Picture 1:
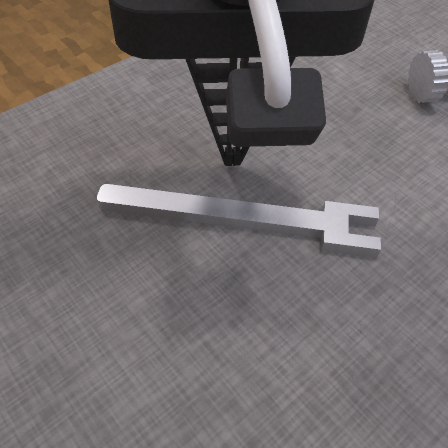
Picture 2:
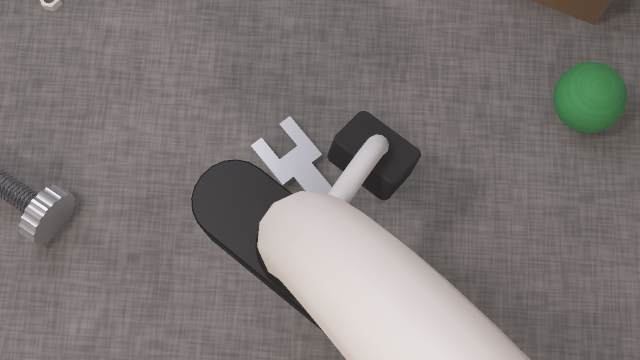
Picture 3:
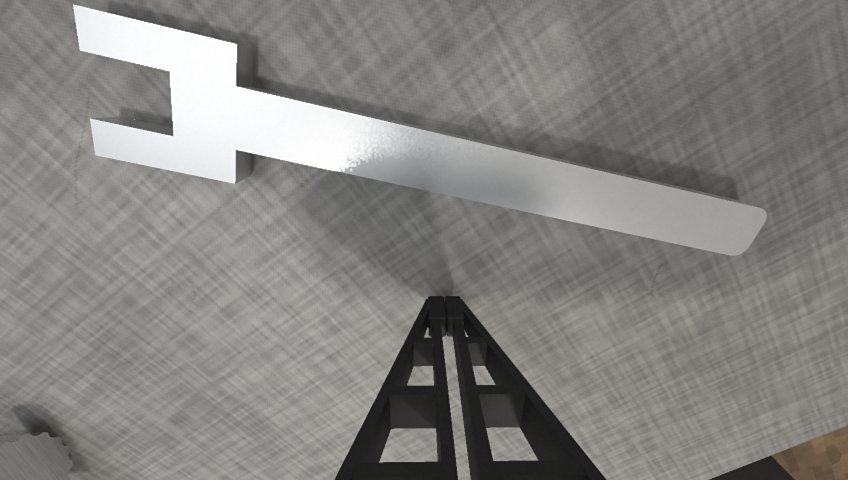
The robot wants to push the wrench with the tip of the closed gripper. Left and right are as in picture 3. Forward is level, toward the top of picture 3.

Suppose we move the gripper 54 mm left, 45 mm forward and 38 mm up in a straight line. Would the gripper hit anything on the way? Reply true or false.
false
